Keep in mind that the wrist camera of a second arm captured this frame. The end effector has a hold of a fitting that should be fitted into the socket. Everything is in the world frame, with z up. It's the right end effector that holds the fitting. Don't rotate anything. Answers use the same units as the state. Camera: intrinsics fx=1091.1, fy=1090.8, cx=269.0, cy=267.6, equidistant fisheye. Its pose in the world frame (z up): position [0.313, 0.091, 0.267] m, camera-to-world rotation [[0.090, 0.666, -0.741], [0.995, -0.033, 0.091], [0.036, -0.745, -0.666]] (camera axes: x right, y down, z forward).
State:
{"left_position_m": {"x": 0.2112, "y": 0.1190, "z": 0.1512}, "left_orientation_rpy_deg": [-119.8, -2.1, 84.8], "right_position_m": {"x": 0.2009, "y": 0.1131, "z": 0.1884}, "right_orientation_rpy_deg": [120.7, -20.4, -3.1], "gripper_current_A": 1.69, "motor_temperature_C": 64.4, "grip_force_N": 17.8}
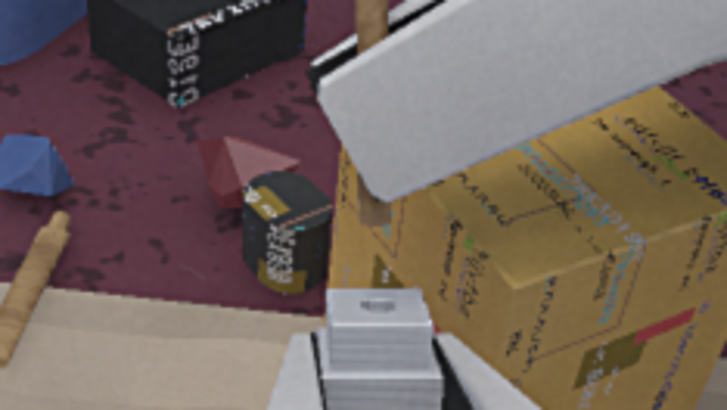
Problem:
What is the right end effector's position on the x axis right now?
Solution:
0.2009 m
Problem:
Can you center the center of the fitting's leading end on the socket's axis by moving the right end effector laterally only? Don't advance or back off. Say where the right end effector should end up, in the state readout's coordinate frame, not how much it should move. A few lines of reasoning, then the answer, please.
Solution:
Now at {"x": 0.2009, "y": 0.1131, "z": 0.1884}
Move by {"x": 0.0012, "y": 0.0006, "z": 0.0005}
x: 0.2009 + 0.0012 = 0.2021
y: 0.1131 + 0.0006 = 0.1137
z: 0.1884 + 0.0005 = 0.1889
=> {"x": 0.2021, "y": 0.1137, "z": 0.1889}
